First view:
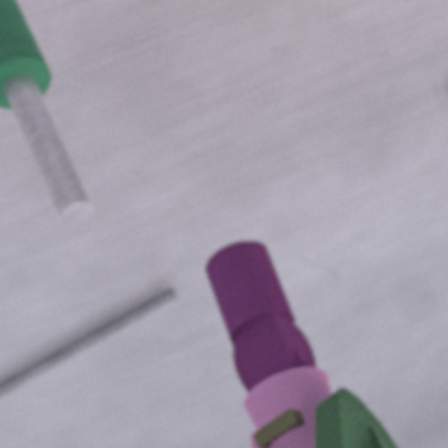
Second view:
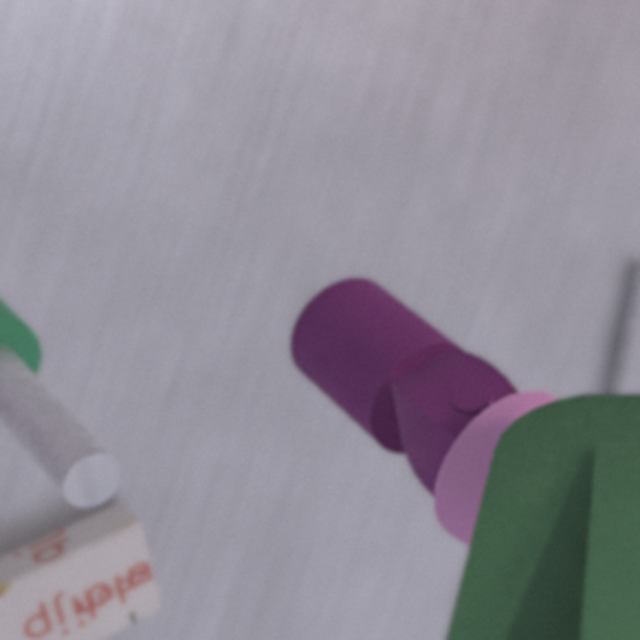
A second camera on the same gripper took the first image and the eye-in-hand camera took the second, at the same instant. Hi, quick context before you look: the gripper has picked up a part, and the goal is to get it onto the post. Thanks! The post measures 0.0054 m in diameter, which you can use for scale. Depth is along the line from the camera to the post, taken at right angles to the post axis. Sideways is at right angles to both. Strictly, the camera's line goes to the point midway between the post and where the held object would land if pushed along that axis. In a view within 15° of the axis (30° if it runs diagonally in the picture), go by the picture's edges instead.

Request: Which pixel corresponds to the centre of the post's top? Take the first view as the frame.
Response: [77, 213]
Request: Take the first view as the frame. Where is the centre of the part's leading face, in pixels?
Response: [236, 259]
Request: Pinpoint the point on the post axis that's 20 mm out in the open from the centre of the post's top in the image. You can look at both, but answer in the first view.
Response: [121, 311]
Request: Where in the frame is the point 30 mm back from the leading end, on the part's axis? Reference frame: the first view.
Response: [296, 417]
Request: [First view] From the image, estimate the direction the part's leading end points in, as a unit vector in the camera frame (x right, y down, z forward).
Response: [-0.34, -0.81, 0.47]
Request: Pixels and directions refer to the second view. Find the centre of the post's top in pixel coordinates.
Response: [93, 480]
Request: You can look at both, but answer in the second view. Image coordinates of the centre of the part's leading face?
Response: [340, 328]
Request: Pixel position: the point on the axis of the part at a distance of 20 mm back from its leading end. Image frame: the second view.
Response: [465, 433]
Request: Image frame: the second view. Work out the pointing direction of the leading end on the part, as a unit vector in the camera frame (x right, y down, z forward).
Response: [-0.66, -0.38, 0.64]
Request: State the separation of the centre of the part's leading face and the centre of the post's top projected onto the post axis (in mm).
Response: 11 mm
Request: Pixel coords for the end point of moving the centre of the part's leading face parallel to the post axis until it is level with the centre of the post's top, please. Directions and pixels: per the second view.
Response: [284, 291]
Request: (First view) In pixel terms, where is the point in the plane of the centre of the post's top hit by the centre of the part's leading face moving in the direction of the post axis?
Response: [211, 211]
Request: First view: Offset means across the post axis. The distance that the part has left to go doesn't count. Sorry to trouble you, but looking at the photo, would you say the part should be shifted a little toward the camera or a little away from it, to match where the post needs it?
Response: toward
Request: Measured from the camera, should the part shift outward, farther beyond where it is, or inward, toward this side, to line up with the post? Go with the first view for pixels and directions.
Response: Inward
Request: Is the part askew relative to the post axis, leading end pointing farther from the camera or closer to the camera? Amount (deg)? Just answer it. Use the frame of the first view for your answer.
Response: closer, 2°
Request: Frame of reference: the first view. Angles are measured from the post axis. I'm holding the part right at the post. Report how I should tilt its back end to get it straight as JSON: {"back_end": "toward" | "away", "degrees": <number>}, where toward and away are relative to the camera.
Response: {"back_end": "toward", "degrees": 2}
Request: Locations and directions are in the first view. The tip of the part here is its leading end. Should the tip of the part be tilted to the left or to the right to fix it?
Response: The tip should be tilted to the left.
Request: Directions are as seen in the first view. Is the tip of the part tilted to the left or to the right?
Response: The tip is tilted to the right.
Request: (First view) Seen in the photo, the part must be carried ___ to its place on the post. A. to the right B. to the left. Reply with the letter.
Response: B
